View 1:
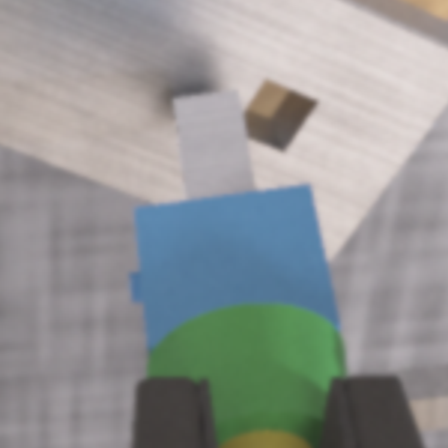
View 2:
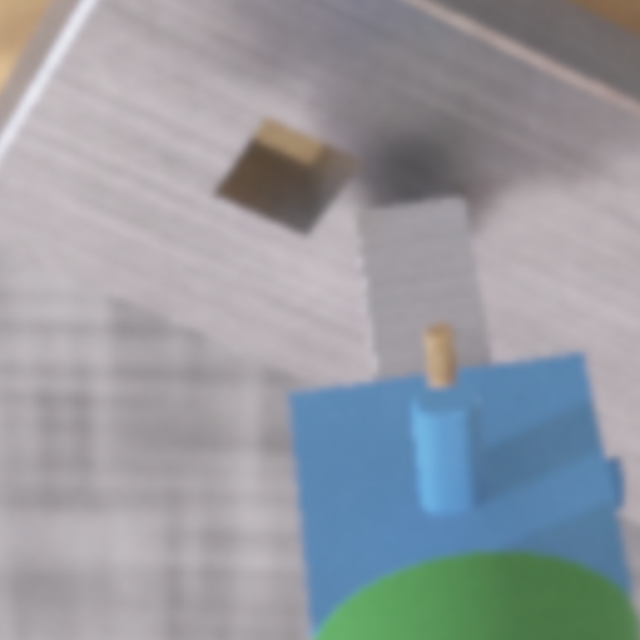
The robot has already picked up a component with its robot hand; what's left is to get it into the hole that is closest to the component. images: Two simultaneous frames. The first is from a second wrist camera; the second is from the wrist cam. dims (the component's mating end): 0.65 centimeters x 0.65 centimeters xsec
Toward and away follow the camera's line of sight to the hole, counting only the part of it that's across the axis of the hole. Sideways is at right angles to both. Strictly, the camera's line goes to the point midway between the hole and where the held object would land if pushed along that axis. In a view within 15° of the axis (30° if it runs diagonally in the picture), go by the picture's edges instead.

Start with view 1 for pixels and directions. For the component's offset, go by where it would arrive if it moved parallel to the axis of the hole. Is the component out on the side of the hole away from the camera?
No

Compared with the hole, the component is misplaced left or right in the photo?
Left

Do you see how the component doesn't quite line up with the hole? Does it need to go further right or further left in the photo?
It needs to go further right.

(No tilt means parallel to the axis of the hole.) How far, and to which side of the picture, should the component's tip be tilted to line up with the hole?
6° to the left

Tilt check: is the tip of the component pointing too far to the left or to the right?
right

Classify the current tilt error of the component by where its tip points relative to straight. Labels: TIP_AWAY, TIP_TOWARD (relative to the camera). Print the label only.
TIP_TOWARD

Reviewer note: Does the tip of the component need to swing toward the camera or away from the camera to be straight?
The tip needs to swing 2° away from the camera.

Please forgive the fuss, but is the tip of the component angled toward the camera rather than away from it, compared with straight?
Yes
